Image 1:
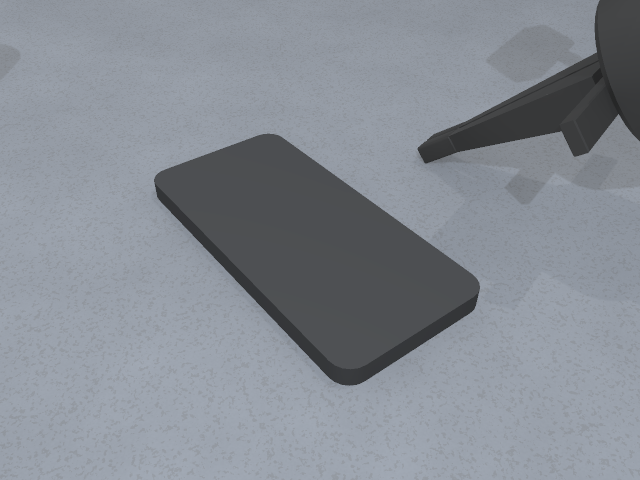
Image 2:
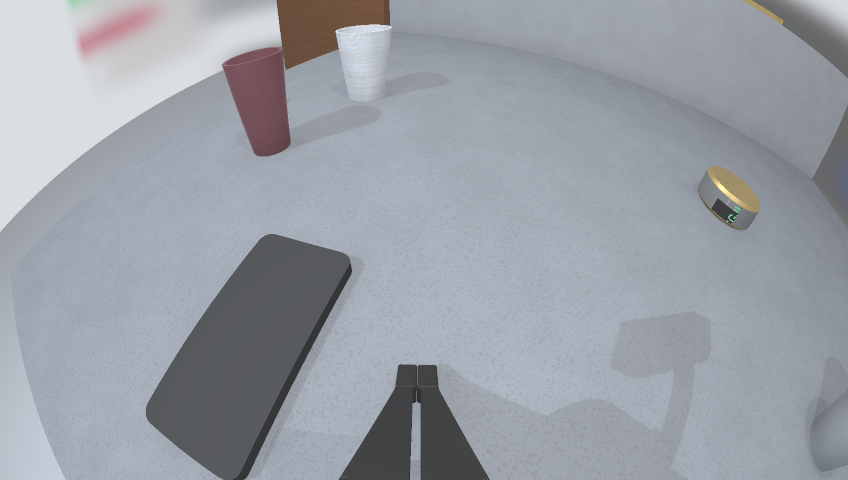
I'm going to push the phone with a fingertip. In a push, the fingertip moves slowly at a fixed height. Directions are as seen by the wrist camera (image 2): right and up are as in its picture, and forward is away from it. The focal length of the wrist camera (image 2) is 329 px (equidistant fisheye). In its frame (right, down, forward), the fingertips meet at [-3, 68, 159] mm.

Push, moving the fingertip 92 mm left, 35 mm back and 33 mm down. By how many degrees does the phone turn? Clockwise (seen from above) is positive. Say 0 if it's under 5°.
15

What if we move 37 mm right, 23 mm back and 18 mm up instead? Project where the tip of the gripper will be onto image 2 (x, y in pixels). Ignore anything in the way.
[500, 353]

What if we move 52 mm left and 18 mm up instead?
[316, 335]
